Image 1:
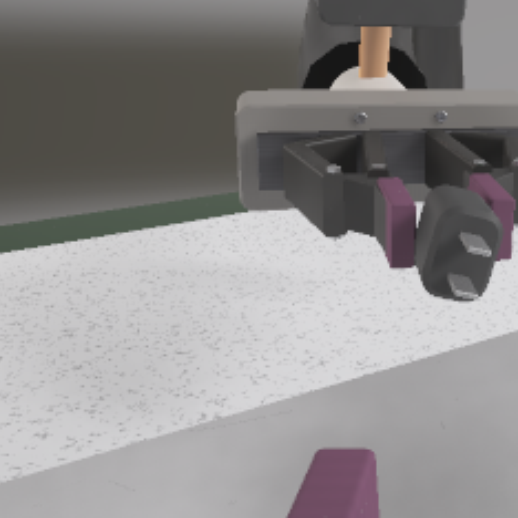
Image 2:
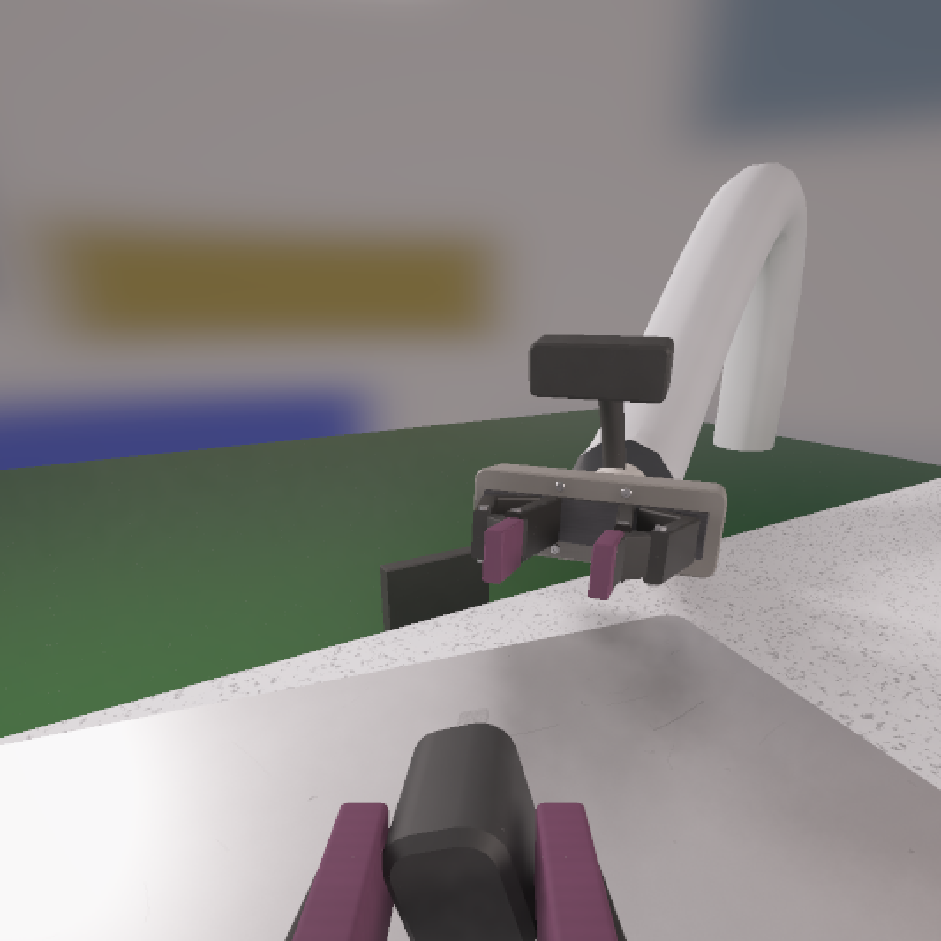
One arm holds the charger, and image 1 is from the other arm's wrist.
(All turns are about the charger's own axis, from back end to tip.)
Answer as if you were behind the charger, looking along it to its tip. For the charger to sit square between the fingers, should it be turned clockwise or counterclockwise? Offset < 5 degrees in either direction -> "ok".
clockwise
